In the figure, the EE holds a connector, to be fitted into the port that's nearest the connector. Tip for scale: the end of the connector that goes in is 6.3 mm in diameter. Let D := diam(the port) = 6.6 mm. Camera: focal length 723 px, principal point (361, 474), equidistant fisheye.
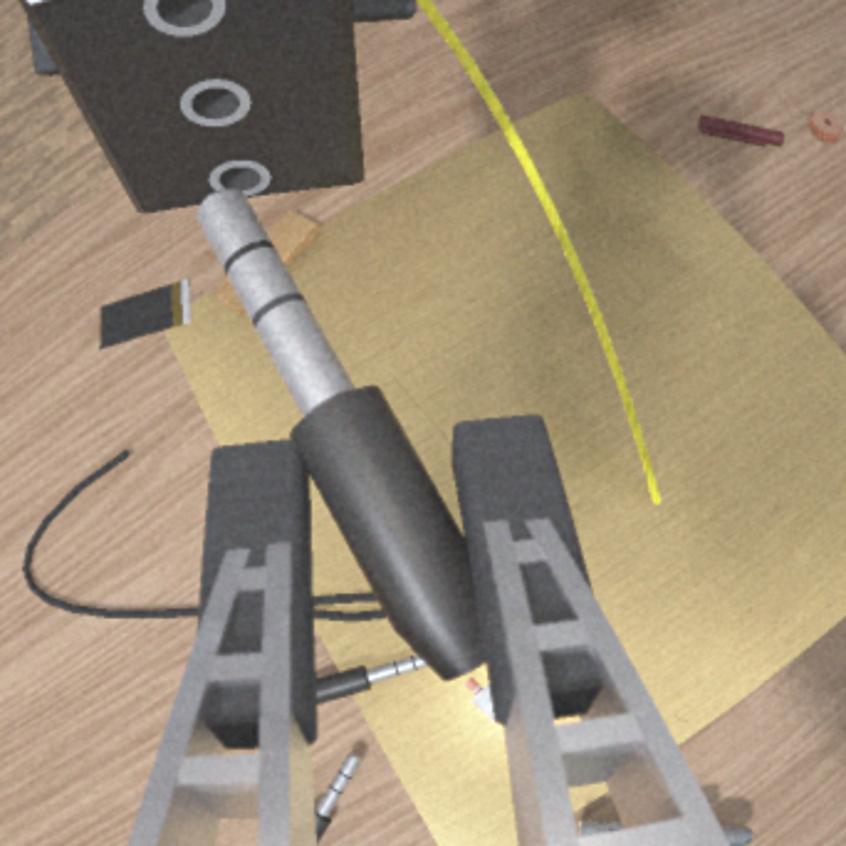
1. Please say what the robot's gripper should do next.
Tilt the connector's rear end 23° left, pivoting on its tip. Shift the connector 2 mm farther from the camera. Then push it straight in.
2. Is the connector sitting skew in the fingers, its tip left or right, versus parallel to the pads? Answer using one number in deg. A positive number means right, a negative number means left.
-23
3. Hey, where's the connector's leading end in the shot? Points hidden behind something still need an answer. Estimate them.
(217, 201)
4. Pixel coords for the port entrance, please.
(215, 103)
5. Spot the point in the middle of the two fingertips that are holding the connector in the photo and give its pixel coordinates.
(379, 452)
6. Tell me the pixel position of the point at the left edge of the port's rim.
(191, 104)
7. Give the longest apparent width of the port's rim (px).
49 px
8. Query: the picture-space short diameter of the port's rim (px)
32 px
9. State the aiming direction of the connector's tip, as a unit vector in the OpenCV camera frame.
[-0.48, -0.87, 0.16]
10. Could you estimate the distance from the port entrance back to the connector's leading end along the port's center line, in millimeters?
18 mm
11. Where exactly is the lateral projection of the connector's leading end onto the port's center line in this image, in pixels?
(214, 212)
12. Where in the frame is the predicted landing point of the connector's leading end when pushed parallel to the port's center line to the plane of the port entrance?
(218, 92)
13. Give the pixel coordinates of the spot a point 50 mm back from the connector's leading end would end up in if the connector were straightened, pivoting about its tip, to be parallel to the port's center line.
(234, 637)
